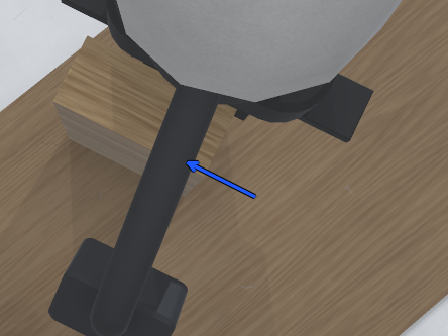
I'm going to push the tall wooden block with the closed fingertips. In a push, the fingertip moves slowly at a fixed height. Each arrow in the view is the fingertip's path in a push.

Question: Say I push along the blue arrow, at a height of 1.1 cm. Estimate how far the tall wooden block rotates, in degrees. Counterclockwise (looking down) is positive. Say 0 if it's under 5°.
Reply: 0
